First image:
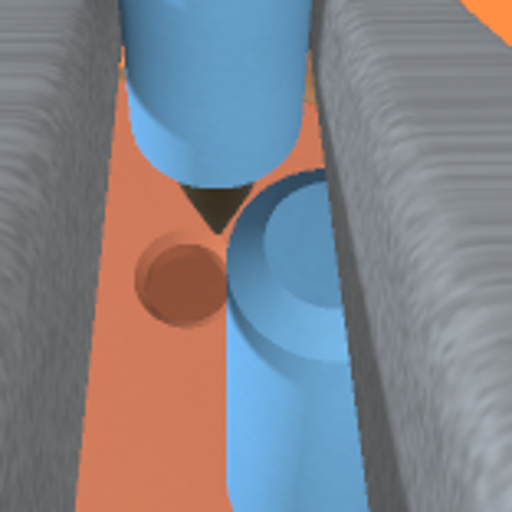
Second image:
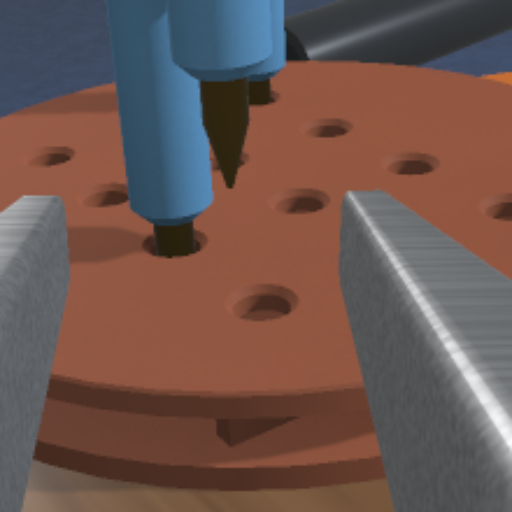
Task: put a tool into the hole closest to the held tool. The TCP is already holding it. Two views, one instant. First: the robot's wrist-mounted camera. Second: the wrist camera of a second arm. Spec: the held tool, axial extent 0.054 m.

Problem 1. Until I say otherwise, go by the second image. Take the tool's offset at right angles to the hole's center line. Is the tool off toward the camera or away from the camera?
away from the camera
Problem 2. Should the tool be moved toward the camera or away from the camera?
toward the camera
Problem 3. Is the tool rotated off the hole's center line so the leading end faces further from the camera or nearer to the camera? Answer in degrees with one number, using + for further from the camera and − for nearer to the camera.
0.0
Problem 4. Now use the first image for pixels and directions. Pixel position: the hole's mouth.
(188, 277)
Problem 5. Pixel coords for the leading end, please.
(217, 229)
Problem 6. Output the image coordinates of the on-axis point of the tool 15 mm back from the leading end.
(216, 124)
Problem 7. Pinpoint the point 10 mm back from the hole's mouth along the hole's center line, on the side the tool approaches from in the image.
(185, 221)
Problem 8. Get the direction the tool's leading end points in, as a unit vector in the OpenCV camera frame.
[0.02, 0.58, 0.82]
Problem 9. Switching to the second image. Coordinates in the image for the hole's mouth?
(261, 301)
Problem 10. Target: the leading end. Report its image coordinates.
(230, 187)
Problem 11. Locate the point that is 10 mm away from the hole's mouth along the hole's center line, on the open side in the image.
(257, 229)
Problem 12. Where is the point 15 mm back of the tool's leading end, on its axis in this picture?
(222, 65)
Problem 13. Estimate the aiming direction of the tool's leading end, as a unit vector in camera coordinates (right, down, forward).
[0.08, 0.88, 0.47]
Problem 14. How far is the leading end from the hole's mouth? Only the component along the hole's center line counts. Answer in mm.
14.5 mm
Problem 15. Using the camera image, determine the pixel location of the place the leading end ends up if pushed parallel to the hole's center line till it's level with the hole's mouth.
(237, 292)
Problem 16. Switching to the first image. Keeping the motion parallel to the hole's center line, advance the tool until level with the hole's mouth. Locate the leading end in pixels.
(218, 312)
